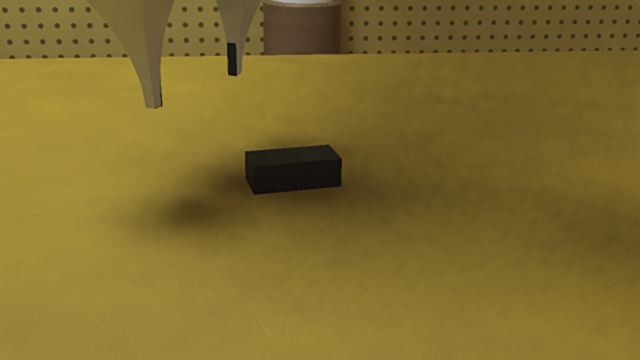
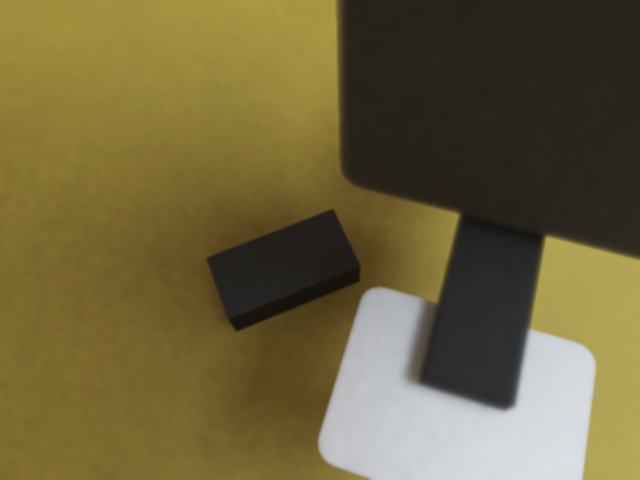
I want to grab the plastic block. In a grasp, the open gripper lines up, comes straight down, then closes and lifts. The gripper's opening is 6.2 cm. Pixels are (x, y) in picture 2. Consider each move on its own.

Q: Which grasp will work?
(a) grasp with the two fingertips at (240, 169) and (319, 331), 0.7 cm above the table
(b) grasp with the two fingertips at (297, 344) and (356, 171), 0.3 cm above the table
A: (a)

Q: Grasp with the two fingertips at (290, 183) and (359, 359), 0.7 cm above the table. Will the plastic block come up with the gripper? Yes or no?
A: Yes

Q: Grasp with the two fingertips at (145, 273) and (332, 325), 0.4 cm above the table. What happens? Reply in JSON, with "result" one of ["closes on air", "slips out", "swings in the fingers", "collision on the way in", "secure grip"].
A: {"result": "slips out"}
